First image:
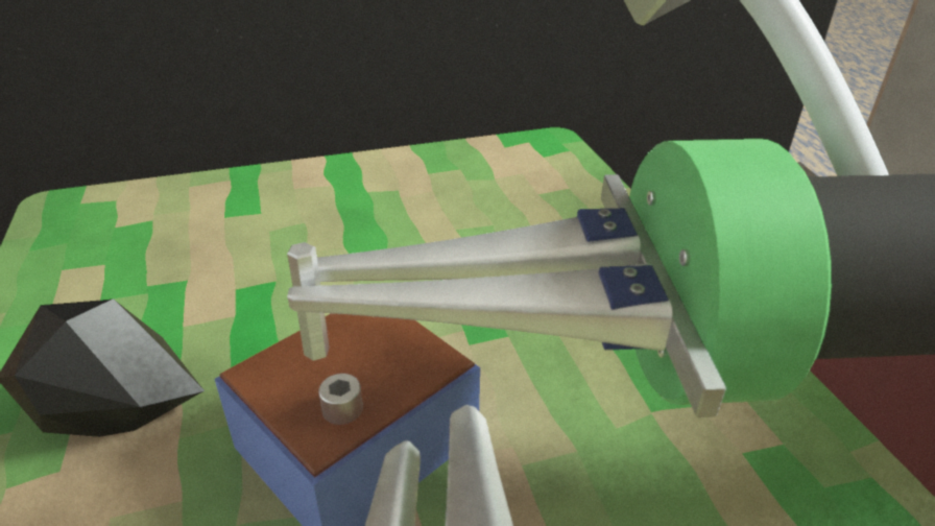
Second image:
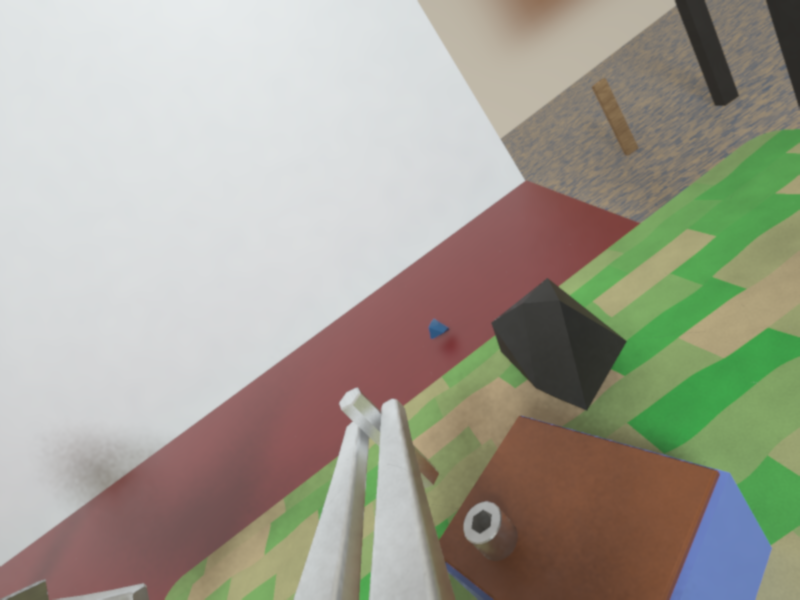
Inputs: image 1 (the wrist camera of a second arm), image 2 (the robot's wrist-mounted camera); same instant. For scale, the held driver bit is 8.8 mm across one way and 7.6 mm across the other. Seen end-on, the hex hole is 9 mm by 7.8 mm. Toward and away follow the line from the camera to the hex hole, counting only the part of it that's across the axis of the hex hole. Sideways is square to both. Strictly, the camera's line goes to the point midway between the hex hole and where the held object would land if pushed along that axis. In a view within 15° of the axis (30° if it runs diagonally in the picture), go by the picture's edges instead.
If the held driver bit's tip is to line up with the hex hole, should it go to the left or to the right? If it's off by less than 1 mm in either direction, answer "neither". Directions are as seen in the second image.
right
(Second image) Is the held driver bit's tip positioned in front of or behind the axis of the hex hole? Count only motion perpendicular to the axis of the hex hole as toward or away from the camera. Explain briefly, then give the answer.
The second image: tip at (429, 478), hex hole at (481, 521)
The first image: tip at (316, 352), hex hole at (339, 387)
Let g be the gap along the axis, d the offset away from the second image's camera, and s the offset to the right in the second image
s ≈ -2.4 mm
In the second image it looks 21.1 mm out along the axis: 0.68 g + 0.73 d + 0.01 s = 21.1
In the first image it looks 13.1 mm out along the axis: 0.7 g - 0.23 d + 0.68 s = 13.1
Solving: g = 23.4 mm, d = 7.1 mm
Answer: behind
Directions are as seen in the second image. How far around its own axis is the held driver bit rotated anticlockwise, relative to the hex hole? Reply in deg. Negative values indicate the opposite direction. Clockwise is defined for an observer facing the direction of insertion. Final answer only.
-19
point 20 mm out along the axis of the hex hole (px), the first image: (333, 348)
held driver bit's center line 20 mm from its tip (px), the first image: (310, 308)
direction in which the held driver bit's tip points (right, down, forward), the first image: [-0.02, 0.80, 0.59]
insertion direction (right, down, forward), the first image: [-0.01, 0.81, 0.59]
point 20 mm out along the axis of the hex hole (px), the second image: (450, 488)
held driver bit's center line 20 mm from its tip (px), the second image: (394, 443)
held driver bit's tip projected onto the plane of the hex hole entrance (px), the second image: (466, 515)
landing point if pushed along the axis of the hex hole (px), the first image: (324, 399)
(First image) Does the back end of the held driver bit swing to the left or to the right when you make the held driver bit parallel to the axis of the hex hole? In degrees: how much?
1 degree left
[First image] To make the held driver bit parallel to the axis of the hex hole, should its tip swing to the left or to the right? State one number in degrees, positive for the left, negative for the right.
-1
